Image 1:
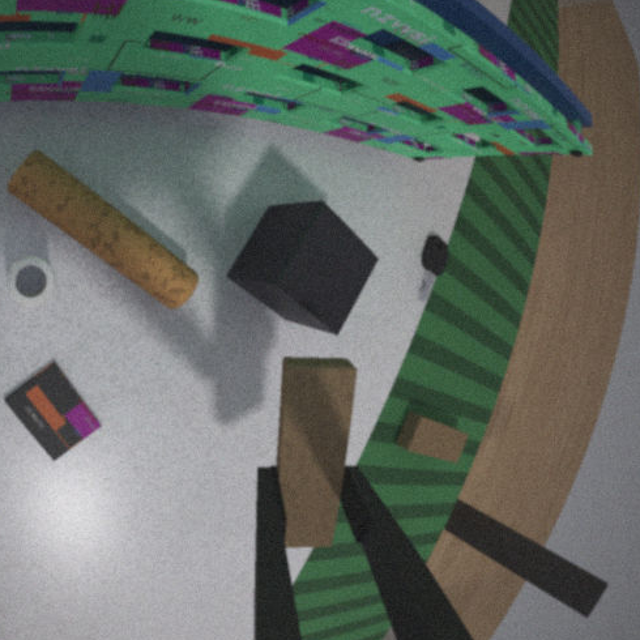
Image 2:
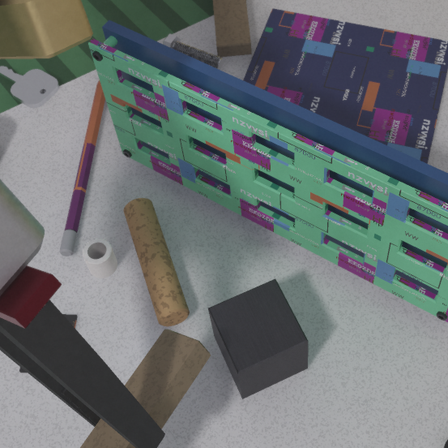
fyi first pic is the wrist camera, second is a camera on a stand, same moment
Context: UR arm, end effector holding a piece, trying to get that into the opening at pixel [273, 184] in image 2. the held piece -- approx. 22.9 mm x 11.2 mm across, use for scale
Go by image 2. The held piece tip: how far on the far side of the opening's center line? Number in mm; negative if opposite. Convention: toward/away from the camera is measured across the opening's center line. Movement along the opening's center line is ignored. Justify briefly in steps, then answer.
Image 2: leading end at [188, 340], opening at [273, 184]
Image 1: leading end at [319, 361], opening at [323, 81]
Let g be the gap along the axis, d the offset away from image 2's camera, and s the offset to the right in image 2
s ≈ 9.9 mm
In image 2 it looks 79.8 mm out along the axis: 0.89 g + 0.46 d - 0.01 s = 79.8
In image 1 it looks 1.2 mm across the axis (right is positive): -0.86 d + 0.52 s = 1.2
Solving: g = 87.4 mm, d = 4.6 mm
Final answer: 4.6

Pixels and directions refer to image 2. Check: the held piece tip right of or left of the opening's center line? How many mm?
9.9 mm right

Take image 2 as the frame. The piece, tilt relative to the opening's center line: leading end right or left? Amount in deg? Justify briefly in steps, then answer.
Leading end at [188, 340]
50 mm back along its center line: [121, 438]
If it were straight, that would be at [120, 437]
The difference has a component of 0.7 px right
At about 2.37 px/mm, that's 0.7 / 2.37 = 0.3 mm
Its back end leans asin(0.3 / 50) = 0° that way
Final answer: 0°

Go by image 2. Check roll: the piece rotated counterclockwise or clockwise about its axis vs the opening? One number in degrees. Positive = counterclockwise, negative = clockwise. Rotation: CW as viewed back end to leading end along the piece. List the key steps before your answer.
Across its leading end, its midline runs from [183, 334] to [193, 346]
Matched to the opening, that would run from [187, 336] to [189, 344]
So it's rolled about 28° counterclockwise
Final answer: 28
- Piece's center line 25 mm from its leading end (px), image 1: [313, 431]
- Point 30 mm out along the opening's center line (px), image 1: [323, 176]
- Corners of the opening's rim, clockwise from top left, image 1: [278, 77], [303, 65], [367, 86], [340, 95]
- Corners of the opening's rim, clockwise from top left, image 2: [253, 168], [293, 188], [293, 201], [254, 181]
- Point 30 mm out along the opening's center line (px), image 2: [241, 229]
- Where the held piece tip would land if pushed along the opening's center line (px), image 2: [287, 199]
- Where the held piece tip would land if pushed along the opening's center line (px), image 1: [327, 93]

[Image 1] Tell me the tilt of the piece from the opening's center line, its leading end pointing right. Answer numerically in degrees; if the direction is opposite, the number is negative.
0

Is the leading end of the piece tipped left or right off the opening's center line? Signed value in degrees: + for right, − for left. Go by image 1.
0
